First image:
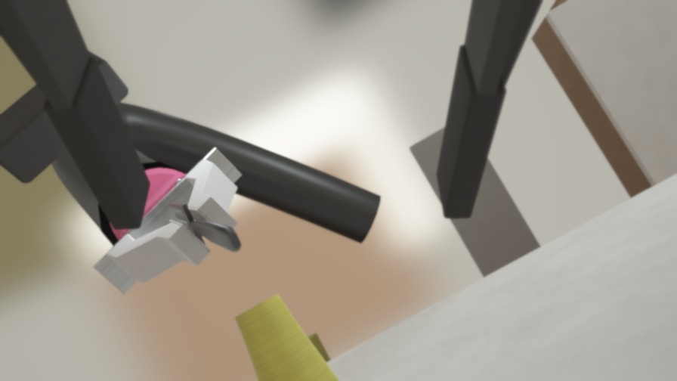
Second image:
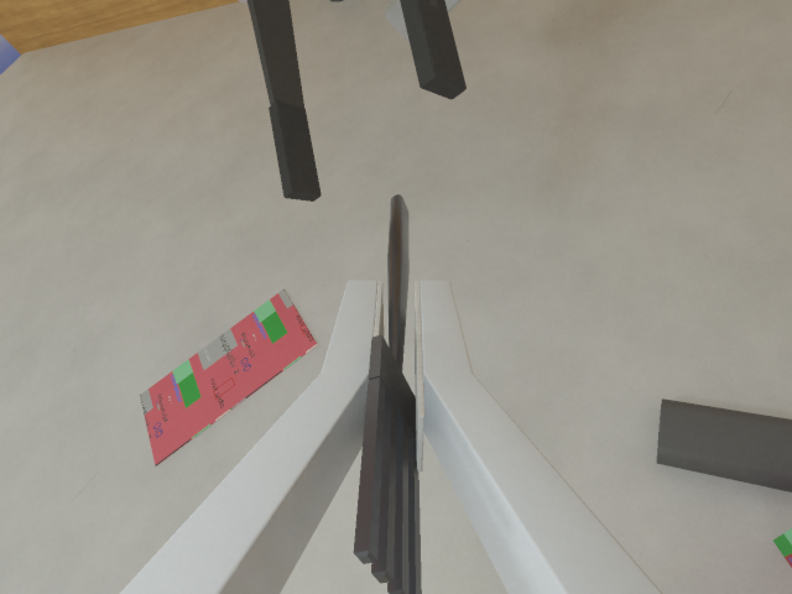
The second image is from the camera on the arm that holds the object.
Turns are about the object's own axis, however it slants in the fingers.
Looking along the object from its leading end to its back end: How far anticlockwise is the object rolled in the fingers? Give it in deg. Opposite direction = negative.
-21

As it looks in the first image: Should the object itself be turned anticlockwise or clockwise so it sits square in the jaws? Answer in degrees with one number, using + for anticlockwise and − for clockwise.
21
